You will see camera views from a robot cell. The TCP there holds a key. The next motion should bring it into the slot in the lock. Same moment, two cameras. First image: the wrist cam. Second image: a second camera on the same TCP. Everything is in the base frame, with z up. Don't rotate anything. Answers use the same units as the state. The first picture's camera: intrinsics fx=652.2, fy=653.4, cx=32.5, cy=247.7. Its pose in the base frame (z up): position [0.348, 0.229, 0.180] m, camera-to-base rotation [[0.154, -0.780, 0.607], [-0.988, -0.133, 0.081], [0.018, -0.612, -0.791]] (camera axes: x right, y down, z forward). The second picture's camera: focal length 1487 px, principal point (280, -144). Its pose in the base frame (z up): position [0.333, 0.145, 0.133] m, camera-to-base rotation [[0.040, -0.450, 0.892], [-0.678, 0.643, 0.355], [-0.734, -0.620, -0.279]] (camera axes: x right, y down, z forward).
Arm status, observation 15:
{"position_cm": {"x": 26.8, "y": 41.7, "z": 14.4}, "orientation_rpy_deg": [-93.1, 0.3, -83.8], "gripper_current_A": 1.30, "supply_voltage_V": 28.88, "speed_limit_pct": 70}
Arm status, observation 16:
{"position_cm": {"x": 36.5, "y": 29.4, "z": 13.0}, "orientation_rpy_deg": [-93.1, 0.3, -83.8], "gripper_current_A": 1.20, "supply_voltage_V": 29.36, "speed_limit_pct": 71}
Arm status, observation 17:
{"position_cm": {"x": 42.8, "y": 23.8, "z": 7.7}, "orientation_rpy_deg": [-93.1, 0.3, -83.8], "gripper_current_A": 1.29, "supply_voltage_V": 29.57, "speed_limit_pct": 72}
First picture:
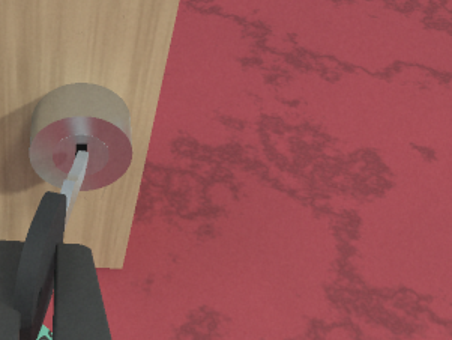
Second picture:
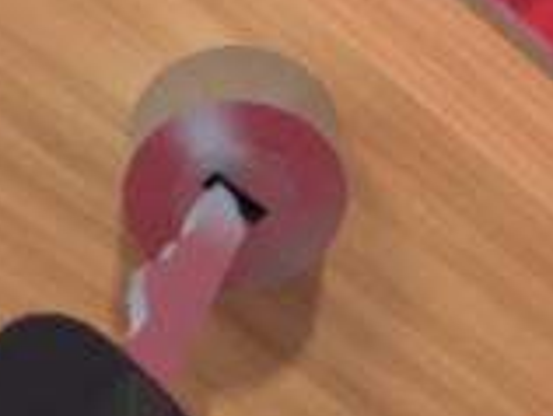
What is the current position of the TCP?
{"x": 42.8, "y": 23.8, "z": 7.7}
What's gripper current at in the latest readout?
1.29 A
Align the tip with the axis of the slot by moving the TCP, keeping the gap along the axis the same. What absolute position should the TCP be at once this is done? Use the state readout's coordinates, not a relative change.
{"x": 42.8, "y": 23.8, "z": 7.4}
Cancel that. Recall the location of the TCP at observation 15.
{"x": 26.8, "y": 41.7, "z": 14.4}
